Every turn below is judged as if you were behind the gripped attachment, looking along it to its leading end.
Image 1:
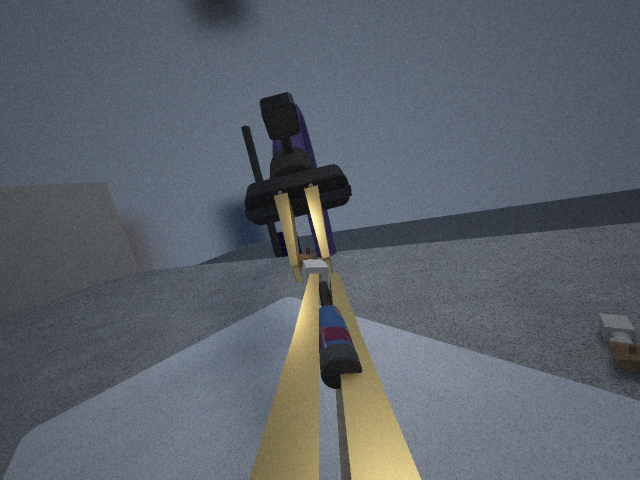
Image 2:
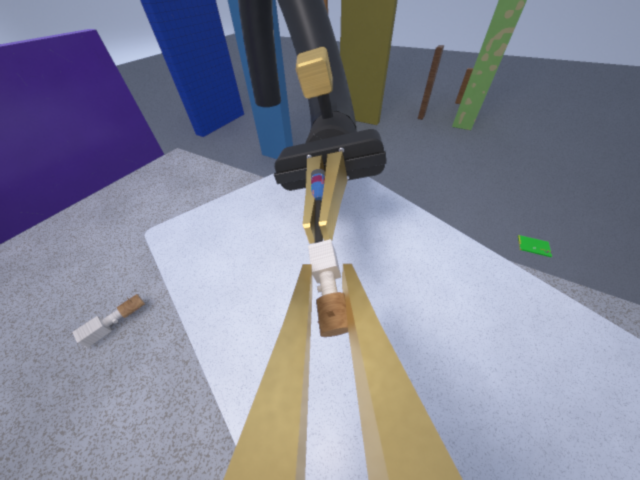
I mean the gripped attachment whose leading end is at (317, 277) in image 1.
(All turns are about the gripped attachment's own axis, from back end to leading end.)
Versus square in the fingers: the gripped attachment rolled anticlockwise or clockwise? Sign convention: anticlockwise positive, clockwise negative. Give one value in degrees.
15
